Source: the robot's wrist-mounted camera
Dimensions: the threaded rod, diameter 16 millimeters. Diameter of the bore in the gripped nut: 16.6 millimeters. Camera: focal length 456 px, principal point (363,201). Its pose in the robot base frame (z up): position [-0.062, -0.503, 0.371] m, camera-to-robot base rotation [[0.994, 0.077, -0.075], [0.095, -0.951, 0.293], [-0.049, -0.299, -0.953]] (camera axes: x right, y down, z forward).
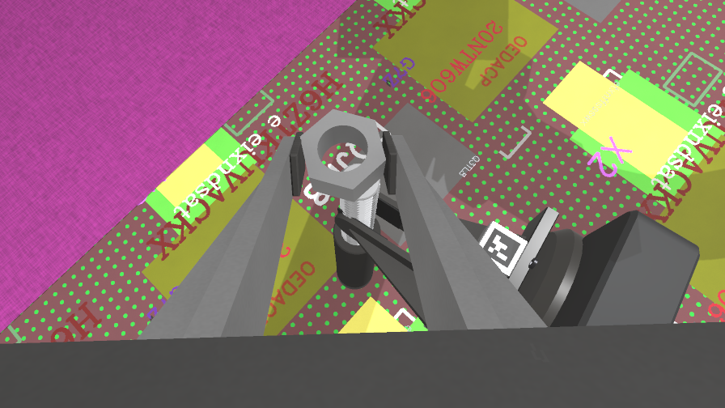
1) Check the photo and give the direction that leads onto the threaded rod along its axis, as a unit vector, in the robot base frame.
[-0.07, -0.09, -0.99]
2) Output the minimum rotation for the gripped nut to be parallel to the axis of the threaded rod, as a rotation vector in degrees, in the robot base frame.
[-5, 2, 0]
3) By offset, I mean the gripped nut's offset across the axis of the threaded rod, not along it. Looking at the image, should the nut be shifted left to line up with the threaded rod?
No
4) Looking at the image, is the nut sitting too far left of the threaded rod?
Yes
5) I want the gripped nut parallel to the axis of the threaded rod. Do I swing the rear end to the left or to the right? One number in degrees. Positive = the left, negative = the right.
-2
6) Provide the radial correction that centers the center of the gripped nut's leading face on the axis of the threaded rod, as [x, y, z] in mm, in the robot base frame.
[5.7, -0.8, -0.3]
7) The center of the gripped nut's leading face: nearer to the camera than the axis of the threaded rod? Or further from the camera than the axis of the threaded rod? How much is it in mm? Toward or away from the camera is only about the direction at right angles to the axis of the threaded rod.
1.3 mm further
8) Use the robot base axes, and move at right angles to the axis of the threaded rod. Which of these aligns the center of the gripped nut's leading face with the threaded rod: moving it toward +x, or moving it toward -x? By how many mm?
5.7 mm +x
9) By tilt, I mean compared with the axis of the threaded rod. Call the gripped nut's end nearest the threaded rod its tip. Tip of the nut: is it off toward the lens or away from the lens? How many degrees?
Away from the lens, 4°
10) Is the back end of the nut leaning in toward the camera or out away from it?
toward
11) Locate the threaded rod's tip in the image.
(359,180)
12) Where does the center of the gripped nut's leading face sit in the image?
(344,163)
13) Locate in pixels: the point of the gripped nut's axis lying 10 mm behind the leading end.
(343,152)
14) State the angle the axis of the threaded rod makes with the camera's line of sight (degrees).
25
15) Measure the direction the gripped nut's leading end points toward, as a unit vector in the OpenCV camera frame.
[0.01, 0.30, 0.95]
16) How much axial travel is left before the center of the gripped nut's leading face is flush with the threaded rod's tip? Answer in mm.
11.4 mm
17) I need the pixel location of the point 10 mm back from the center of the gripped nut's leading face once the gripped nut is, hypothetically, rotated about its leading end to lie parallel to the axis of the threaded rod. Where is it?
(344,150)
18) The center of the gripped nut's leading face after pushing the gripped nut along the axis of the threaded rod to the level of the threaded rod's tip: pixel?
(344,177)
